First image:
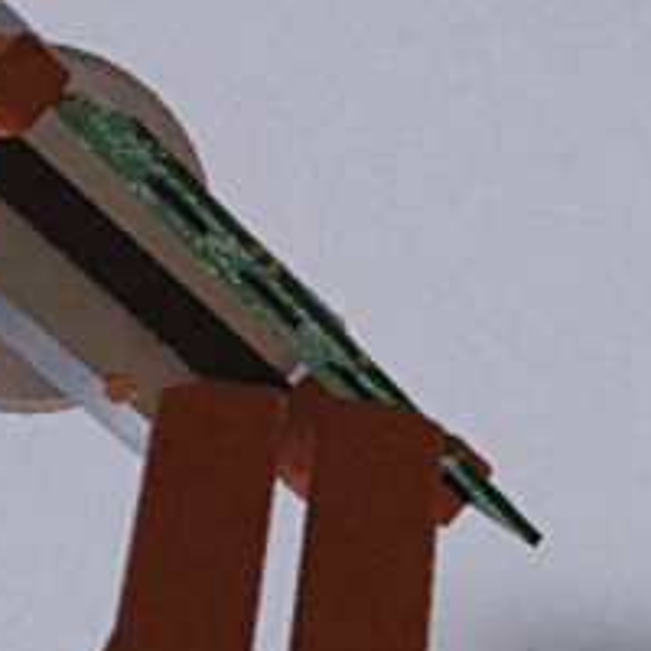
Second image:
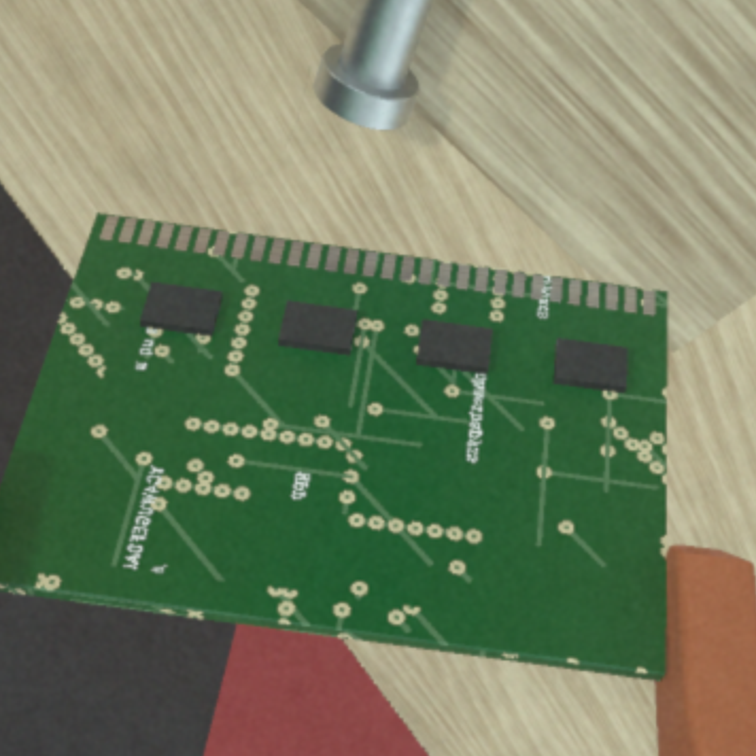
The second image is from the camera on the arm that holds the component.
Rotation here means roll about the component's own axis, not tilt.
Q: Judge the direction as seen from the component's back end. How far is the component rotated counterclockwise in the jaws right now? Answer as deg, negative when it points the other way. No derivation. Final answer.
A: 2
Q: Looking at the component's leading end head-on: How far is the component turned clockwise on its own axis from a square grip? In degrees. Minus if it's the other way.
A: 2
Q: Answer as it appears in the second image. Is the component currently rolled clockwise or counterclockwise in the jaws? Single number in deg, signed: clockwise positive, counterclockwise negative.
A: -2
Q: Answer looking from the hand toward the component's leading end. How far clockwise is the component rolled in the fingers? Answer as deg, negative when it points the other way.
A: -2
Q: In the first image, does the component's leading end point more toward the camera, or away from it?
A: toward
